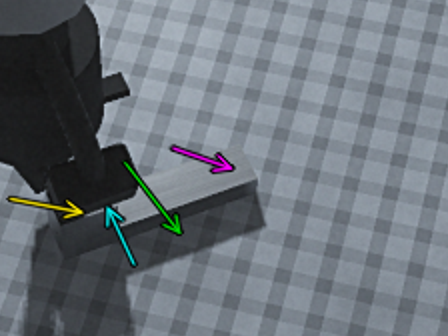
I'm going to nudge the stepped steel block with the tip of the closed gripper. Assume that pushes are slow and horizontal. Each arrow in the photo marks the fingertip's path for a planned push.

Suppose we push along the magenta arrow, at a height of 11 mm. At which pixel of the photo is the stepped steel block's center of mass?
(132, 203)

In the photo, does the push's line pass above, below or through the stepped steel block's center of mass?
Above it

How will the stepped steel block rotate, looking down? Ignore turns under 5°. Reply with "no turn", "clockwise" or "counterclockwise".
clockwise
